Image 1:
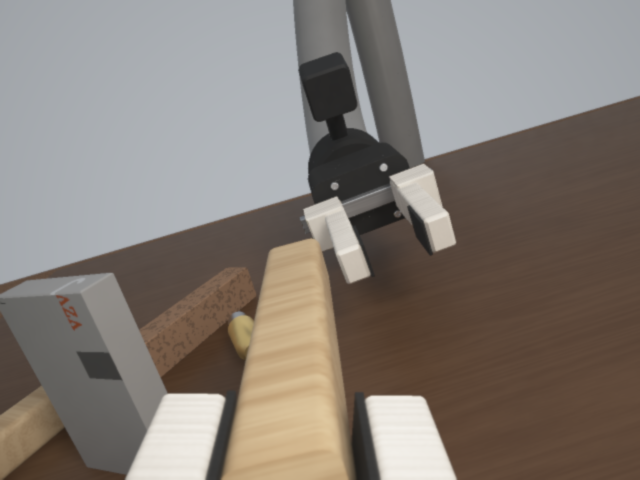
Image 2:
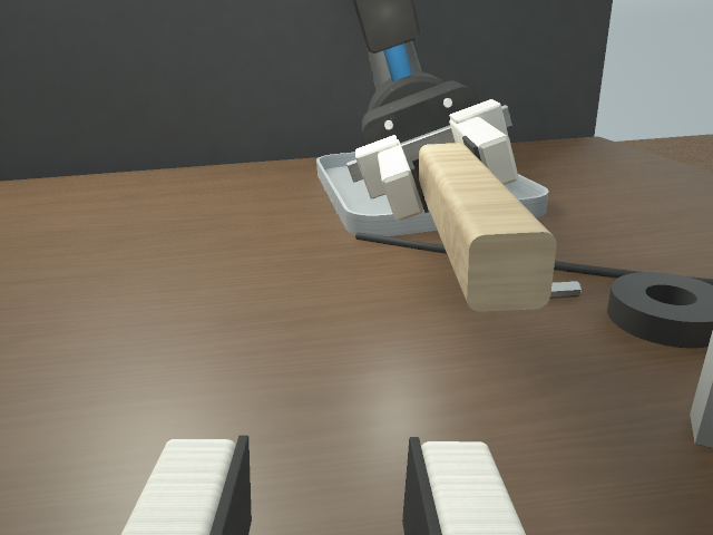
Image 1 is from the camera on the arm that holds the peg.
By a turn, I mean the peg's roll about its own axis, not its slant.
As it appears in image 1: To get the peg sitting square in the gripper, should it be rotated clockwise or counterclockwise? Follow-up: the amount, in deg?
17.1° clockwise
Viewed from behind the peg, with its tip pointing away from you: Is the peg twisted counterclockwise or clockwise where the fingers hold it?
Counterclockwise
